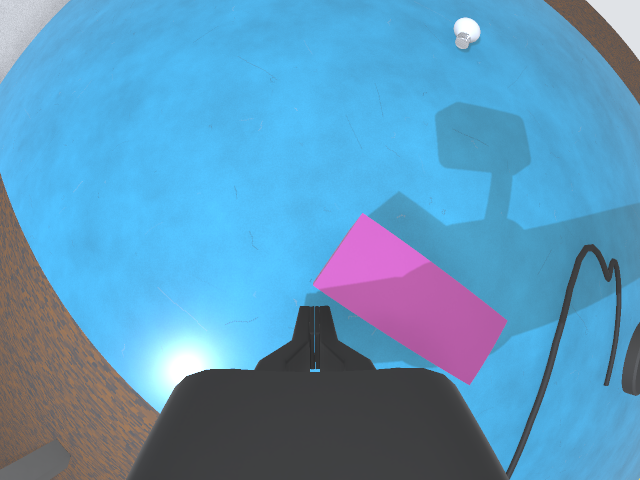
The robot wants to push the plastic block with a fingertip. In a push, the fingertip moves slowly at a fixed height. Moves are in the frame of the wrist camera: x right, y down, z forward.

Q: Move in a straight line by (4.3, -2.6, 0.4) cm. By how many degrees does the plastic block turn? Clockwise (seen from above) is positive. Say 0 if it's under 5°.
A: 41
